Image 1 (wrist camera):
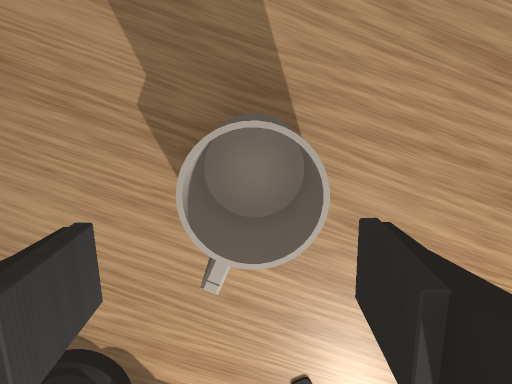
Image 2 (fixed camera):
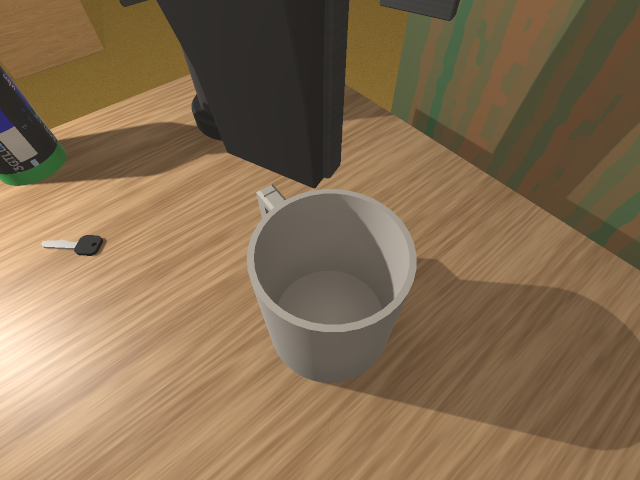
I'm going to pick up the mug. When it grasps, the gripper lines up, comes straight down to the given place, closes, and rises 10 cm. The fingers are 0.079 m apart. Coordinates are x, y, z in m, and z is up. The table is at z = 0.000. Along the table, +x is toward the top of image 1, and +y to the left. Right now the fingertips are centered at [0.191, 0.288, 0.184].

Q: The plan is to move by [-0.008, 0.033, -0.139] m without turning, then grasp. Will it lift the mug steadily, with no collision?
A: Yes.

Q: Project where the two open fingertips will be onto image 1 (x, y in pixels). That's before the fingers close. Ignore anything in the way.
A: [135, 185] and [252, 183]

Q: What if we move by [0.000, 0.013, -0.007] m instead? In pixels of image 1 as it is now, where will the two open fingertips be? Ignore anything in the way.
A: [67, 253] and [310, 249]

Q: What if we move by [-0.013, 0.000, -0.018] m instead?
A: [122, 275] and [341, 271]

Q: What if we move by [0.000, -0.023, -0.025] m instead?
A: [189, 234] and [403, 231]

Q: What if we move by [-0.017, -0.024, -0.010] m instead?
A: [185, 296] and [417, 292]
